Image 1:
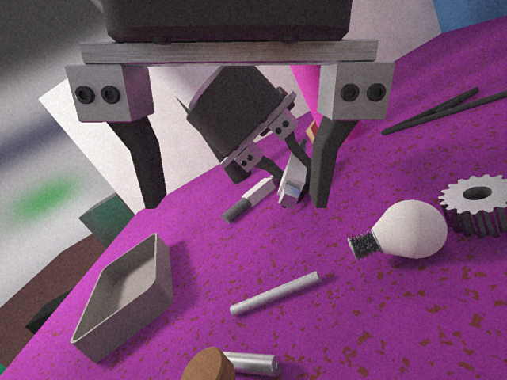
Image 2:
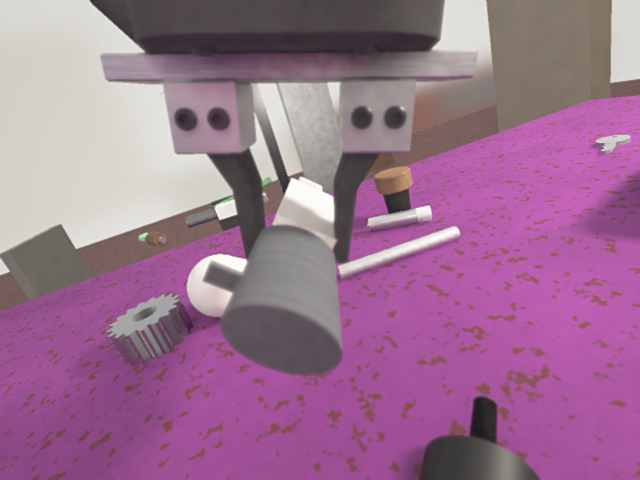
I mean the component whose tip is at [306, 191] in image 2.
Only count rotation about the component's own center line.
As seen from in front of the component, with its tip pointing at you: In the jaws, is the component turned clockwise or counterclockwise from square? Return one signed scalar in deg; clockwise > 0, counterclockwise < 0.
-25
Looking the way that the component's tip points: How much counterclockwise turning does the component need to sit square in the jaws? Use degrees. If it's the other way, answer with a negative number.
25
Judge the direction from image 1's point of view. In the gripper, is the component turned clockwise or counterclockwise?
Counterclockwise
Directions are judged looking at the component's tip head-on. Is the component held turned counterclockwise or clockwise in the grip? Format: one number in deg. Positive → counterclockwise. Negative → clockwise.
25
